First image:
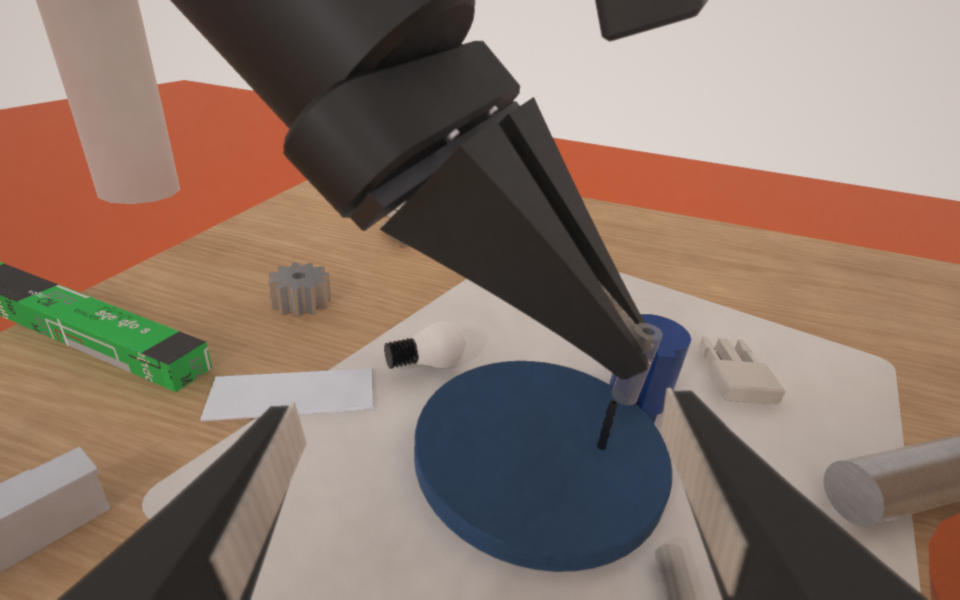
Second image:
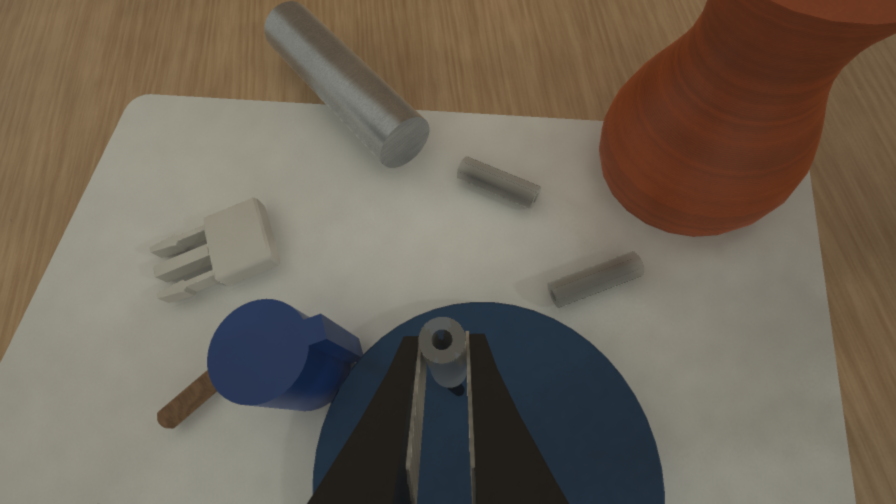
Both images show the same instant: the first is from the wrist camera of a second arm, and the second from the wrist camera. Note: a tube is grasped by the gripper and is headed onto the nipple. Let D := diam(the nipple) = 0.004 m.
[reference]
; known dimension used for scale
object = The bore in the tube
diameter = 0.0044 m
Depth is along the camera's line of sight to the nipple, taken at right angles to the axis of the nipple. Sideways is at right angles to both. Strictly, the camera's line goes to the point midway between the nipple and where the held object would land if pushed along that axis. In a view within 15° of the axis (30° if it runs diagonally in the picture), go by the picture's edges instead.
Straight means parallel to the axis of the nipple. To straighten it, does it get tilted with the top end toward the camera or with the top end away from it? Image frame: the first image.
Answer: Top away
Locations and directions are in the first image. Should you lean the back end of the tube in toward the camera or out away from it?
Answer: away
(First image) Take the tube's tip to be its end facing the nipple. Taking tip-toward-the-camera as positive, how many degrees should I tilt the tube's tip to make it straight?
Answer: 3 degrees
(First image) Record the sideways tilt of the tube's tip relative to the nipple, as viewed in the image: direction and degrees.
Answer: Left, 3°
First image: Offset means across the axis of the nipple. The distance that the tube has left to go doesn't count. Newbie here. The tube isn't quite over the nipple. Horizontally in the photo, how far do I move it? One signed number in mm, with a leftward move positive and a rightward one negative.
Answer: +3 mm
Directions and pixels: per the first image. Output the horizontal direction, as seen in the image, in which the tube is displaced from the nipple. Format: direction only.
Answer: right
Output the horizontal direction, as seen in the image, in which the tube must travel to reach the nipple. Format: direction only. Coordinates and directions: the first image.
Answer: left
